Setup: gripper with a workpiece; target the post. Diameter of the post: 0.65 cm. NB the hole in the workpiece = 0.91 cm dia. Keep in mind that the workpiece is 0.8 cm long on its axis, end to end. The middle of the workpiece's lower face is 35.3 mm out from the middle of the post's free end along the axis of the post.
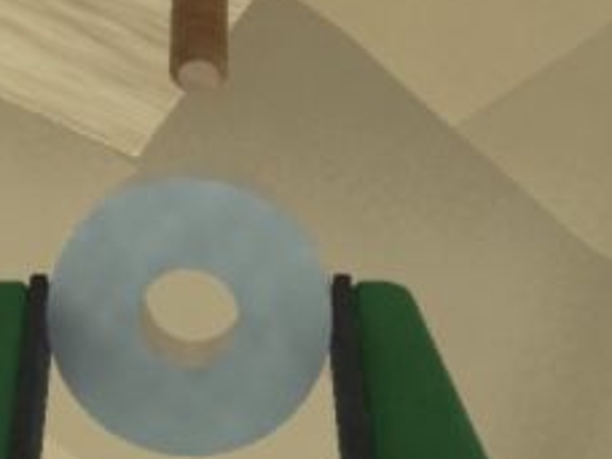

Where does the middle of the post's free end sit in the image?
(198, 76)
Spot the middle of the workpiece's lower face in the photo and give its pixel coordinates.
(194, 294)
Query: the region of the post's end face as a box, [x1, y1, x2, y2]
[178, 60, 218, 92]
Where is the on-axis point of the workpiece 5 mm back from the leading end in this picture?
(190, 308)
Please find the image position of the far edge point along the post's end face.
(198, 92)
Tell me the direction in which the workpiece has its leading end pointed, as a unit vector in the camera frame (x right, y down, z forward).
[0.07, -0.10, 0.99]
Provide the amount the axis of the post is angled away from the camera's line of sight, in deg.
38°
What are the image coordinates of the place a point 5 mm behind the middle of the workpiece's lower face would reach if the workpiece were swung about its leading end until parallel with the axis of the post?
(193, 332)
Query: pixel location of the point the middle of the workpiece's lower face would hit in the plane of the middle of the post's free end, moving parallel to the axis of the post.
(198, 66)
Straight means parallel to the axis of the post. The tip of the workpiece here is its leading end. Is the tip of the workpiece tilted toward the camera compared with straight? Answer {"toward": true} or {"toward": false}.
{"toward": false}
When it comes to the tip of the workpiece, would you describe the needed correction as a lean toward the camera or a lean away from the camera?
Toward
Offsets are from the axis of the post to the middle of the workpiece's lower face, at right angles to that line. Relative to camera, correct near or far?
Far
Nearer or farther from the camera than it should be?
nearer
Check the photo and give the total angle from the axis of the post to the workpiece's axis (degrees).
29°
